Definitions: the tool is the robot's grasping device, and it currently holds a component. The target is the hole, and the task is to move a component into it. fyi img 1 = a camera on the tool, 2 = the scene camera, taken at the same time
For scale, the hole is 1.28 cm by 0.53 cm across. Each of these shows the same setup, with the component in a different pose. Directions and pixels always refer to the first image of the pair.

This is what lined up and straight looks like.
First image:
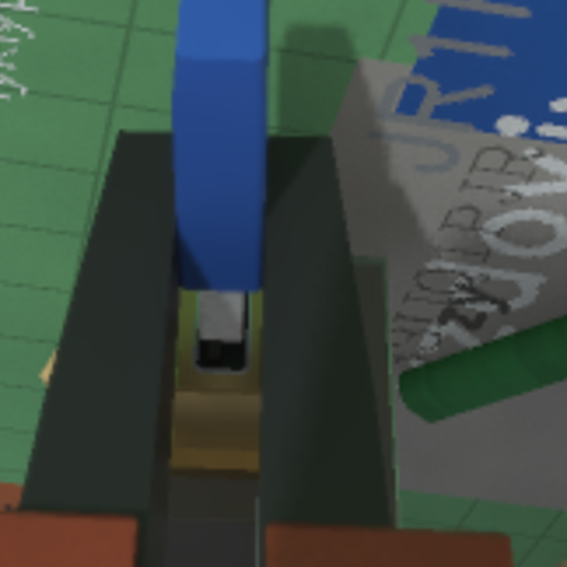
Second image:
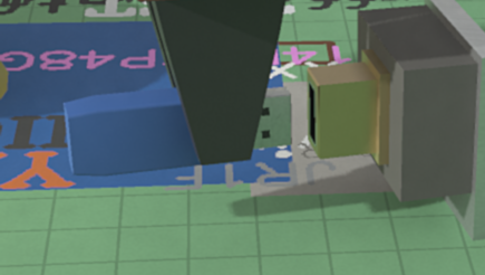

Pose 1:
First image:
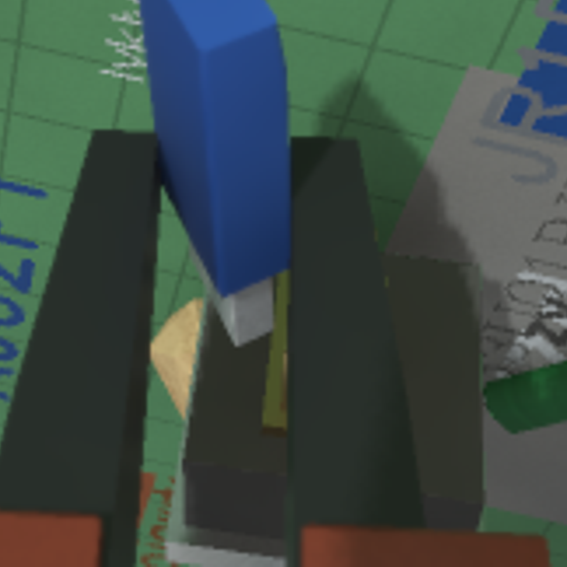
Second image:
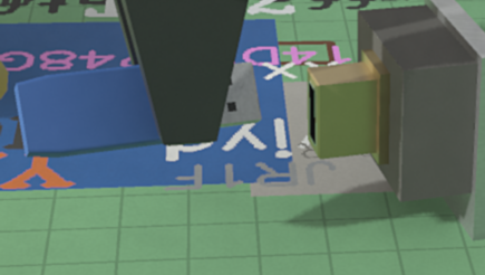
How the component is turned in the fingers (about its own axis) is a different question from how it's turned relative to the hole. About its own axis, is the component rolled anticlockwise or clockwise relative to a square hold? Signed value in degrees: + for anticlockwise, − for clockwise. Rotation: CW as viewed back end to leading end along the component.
28

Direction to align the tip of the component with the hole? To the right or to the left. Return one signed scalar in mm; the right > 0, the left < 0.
11

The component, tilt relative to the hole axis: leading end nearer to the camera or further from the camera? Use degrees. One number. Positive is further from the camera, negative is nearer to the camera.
0

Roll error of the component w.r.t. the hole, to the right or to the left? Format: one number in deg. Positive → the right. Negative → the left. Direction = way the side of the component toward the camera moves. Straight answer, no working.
33
